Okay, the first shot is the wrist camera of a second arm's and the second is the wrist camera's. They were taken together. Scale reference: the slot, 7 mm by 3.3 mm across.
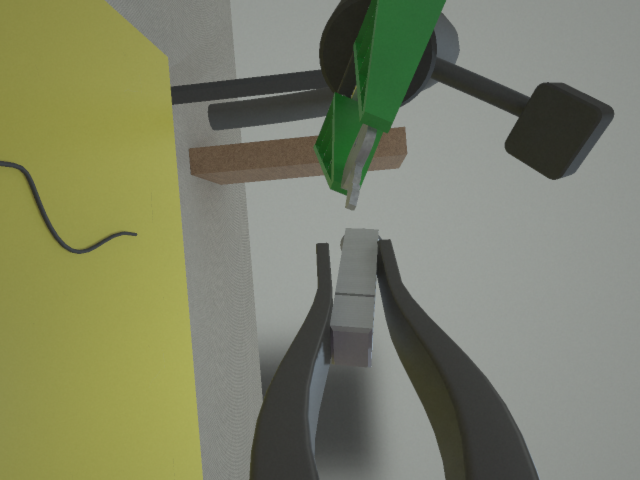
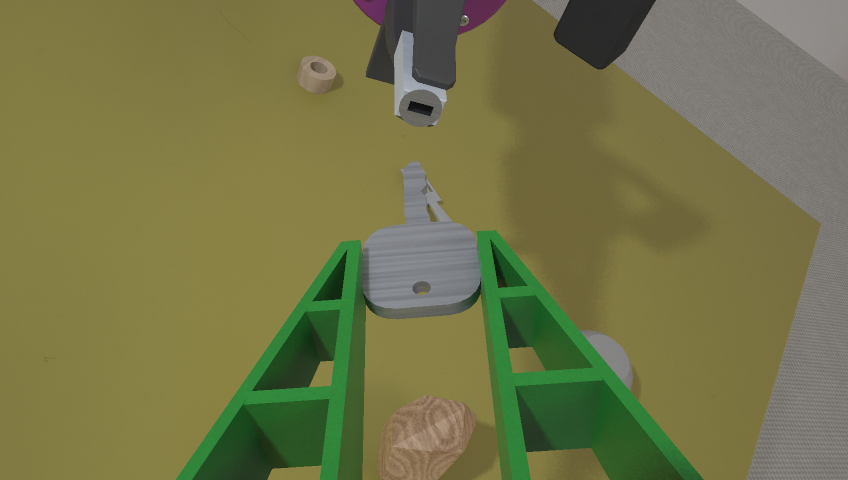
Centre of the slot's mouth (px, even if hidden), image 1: (361, 246)
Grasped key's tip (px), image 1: (351, 207)
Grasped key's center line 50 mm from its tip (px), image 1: (360, 139)
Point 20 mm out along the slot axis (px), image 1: (366, 207)
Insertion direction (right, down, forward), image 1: [-0.14, 0.60, -0.79]
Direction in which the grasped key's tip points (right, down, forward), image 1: [-0.13, 0.61, -0.78]
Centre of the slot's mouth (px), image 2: (420, 108)
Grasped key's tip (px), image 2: (415, 165)
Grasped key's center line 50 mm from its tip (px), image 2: (422, 308)
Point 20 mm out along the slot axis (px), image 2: (422, 149)
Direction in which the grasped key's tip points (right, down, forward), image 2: [-0.04, -0.69, 0.72]
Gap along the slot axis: 21.0 mm
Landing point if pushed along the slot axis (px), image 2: (413, 121)
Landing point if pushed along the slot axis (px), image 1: (345, 247)

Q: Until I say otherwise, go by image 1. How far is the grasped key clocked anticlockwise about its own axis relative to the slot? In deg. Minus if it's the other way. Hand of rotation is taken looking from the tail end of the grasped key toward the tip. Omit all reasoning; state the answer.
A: +23

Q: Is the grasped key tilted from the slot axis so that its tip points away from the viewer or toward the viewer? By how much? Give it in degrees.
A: Away, 1 degree

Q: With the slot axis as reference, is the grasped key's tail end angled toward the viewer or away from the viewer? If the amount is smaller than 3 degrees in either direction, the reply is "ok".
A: ok

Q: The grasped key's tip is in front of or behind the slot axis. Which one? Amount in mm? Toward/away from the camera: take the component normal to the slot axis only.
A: Behind, 1.1 mm

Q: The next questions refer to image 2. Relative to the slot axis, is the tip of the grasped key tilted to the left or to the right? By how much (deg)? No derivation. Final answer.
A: 0 degrees

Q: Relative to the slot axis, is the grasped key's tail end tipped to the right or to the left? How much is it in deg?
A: 0 degrees
